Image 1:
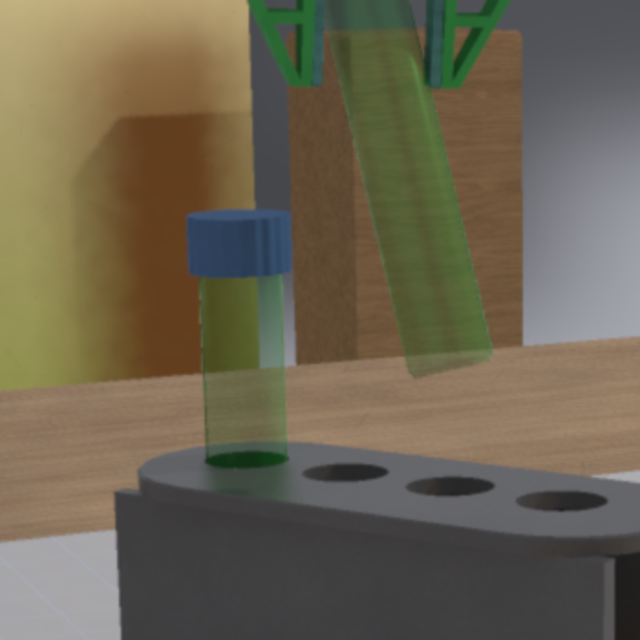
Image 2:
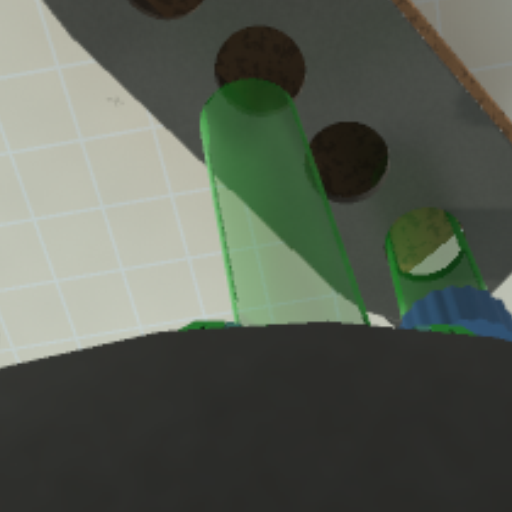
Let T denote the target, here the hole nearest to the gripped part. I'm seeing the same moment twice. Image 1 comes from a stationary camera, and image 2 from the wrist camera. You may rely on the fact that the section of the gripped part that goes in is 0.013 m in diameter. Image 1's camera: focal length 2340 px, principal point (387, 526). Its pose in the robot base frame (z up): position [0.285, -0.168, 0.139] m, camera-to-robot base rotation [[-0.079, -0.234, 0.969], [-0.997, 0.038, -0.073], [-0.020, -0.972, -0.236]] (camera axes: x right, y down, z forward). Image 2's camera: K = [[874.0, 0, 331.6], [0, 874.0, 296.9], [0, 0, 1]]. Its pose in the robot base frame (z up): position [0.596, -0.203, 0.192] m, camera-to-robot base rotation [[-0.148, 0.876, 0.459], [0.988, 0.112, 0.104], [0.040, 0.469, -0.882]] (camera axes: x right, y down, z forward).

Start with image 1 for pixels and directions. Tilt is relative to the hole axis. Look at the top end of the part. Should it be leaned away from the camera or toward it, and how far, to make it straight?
Toward the camera, 11 degrees
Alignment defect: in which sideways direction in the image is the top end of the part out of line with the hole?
Left
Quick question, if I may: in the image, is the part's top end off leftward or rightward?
It is off 13° leftward.
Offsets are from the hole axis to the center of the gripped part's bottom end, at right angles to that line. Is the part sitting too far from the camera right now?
Yes
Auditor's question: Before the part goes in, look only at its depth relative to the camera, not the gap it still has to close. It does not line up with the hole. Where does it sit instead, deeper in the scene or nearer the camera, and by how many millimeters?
Deeper in the scene, 2.3 mm
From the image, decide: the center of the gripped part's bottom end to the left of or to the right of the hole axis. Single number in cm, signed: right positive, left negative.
+0.06
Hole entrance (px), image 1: (450, 486)
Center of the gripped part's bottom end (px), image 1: (452, 369)
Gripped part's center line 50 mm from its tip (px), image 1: (375, 43)
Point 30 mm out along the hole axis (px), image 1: (447, 288)
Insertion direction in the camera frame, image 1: [0.02, 0.97, 0.24]
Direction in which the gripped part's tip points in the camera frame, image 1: [0.23, 0.97, 0.04]
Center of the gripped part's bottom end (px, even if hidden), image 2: (248, 119)
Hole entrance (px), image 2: (260, 72)
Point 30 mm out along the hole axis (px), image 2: (252, 133)
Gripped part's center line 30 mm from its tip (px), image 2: (285, 260)
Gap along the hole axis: 1.75 cm
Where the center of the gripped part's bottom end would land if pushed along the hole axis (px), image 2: (253, 86)
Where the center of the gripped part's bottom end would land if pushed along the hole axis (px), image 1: (453, 482)
